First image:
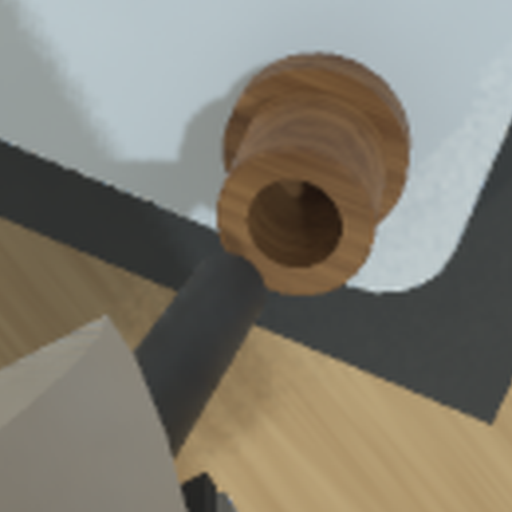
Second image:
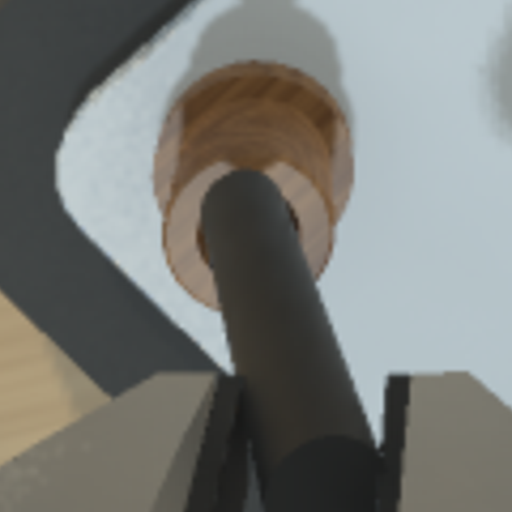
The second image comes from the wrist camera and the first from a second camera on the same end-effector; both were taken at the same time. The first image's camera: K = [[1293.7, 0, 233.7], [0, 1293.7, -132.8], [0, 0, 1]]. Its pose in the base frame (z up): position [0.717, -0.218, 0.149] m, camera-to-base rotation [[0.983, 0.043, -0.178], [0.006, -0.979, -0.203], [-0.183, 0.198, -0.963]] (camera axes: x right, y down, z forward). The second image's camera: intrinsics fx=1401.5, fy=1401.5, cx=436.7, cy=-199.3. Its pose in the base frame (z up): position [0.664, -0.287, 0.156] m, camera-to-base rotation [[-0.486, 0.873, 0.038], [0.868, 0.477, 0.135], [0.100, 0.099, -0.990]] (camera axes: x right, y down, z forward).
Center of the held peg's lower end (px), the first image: (229, 290)

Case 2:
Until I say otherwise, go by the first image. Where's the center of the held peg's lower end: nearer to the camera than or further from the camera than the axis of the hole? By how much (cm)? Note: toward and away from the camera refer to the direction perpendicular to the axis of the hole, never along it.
Further, 0.36 cm

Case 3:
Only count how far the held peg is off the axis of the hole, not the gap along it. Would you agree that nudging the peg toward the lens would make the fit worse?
No

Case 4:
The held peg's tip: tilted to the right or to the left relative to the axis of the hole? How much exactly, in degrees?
Right, 6°
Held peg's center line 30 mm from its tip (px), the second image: (307, 429)
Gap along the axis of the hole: 0.70 cm

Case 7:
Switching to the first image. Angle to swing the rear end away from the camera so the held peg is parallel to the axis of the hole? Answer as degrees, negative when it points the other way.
6

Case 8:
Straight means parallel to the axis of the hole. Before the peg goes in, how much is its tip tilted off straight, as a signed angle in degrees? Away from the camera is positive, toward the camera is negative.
+6°
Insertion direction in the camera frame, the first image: [0.18, -0.20, 0.96]
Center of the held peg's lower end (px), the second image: (242, 209)
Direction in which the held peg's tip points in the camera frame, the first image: [0.25, -0.07, 0.96]
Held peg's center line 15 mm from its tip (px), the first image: (171, 375)
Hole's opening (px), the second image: (248, 235)
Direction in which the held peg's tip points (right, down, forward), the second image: [-0.25, -0.09, 0.96]
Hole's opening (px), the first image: (294, 224)
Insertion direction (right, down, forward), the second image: [-0.10, -0.10, 0.99]
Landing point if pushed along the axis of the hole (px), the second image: (245, 174)
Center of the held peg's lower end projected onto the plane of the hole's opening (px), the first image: (244, 247)

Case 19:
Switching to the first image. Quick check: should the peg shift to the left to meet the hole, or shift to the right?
It should shift to the right.

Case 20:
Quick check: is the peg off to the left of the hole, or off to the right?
It's off to the left.
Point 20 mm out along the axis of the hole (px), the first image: (253, 360)
